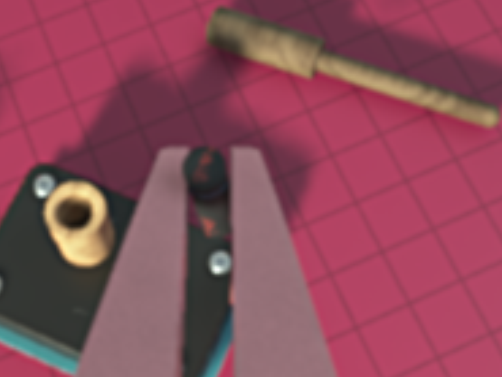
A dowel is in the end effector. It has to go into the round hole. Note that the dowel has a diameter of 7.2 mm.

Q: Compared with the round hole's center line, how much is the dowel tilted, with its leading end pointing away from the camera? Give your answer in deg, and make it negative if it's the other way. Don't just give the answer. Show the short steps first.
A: If it were straight, the dowel would be seen about 17° from end-on
It's seen about 14° from end-on
Its tail end leans 17 - 14 = 3° closer to the camera, so its leading end points farther from the camera
Final answer: 3

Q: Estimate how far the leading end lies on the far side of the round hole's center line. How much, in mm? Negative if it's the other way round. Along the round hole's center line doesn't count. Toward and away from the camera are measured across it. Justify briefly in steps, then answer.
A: Leading end at (219, 220), round hole at (75, 210)
Gap along the axis ≈ 5.2 mm
Pushed straight in, it lands at (219, 228)
Its miss has a component of 51.2 px closer to the camera
Scale that way ≈ 4.79 px/mm
Offset = 51.2 / 4.79 = 10.7 mm
Final answer: -10.7
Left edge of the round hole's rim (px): (56, 214)
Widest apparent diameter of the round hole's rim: 38 px
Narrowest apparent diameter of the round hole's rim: 35 px
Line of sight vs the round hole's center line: 20°
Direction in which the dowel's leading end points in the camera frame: [0.06, 0.35, 0.94]
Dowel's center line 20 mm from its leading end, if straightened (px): (219, 187)
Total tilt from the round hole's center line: 5°
